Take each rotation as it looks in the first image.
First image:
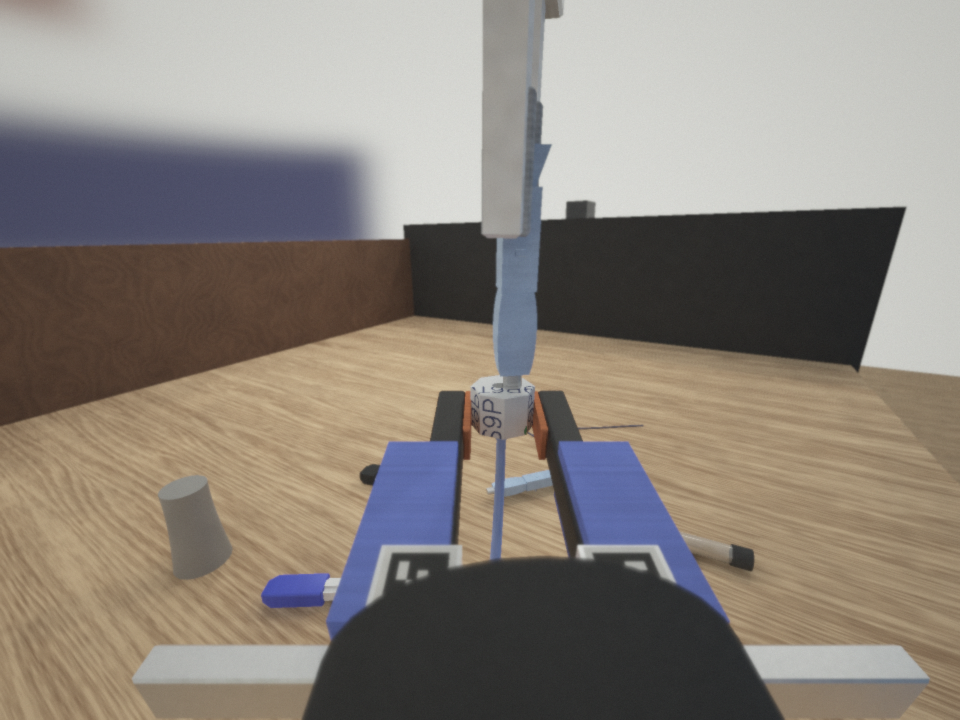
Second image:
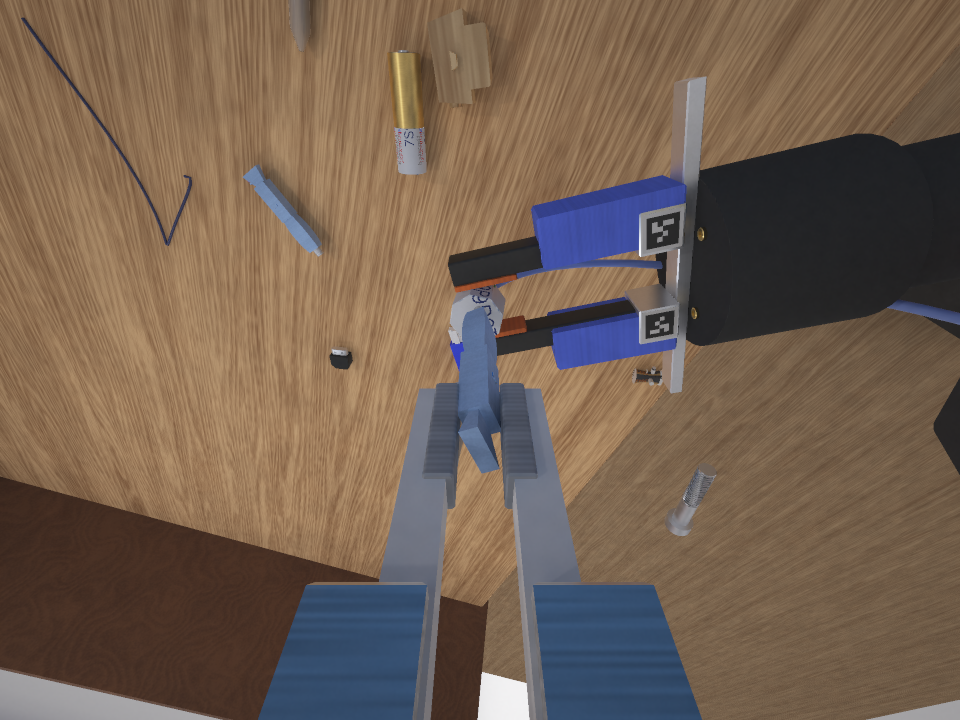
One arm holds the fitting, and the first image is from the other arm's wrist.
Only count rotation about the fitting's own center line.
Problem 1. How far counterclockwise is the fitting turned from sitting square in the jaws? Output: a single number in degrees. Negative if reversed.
21
